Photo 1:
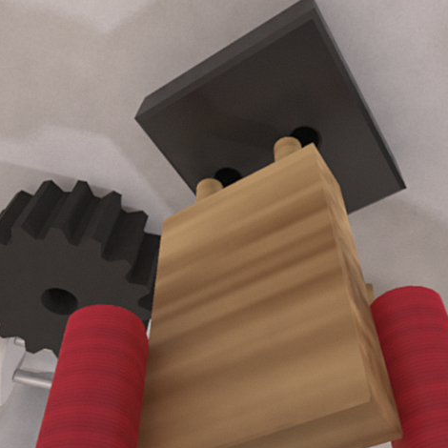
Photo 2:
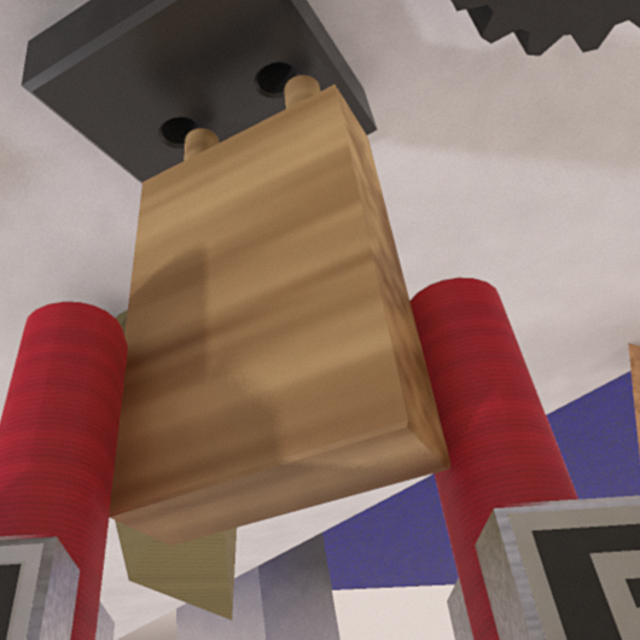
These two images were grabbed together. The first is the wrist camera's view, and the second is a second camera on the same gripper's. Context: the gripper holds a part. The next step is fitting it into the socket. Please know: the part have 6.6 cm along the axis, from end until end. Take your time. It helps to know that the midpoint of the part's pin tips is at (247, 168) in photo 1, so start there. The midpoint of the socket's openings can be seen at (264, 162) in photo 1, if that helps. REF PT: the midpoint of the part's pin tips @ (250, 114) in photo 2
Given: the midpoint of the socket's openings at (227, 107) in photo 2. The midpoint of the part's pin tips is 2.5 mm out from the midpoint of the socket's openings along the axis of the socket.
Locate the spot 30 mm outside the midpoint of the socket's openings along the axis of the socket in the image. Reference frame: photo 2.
(245, 242)
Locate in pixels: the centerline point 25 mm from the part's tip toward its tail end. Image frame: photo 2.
(256, 215)
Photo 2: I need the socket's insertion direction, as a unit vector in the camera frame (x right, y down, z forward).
[-0.12, -0.78, 0.62]
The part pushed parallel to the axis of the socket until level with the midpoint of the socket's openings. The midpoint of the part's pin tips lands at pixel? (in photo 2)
(248, 105)
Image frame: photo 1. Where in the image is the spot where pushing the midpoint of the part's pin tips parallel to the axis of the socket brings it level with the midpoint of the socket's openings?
(247, 162)
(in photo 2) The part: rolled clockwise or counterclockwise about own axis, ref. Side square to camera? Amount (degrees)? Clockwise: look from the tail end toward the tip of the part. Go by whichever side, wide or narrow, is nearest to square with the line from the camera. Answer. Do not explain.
29 deg counterclockwise
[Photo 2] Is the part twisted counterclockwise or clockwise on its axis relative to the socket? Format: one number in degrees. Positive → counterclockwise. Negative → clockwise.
-1
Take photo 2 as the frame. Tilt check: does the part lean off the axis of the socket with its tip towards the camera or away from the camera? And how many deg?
7 deg away
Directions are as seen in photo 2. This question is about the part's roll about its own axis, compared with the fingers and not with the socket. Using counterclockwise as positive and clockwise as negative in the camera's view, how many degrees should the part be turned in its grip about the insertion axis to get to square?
-29°
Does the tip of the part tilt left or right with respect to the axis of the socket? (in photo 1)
Left
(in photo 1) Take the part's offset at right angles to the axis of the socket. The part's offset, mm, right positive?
-3.8 mm
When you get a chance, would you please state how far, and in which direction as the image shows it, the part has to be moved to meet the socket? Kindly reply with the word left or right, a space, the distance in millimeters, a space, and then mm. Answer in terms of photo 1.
right 3.8 mm
